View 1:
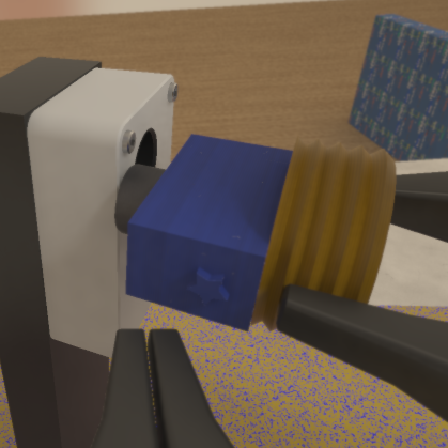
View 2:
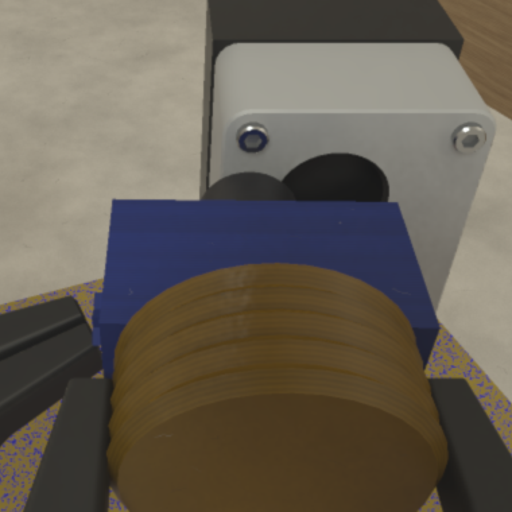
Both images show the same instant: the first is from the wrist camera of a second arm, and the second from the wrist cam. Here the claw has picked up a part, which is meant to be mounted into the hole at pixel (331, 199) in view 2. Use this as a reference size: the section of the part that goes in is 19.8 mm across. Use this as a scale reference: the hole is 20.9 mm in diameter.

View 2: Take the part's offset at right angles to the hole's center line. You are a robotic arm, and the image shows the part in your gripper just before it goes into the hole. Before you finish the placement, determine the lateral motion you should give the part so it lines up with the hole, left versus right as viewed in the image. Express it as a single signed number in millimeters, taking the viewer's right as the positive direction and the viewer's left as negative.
+16.7 mm
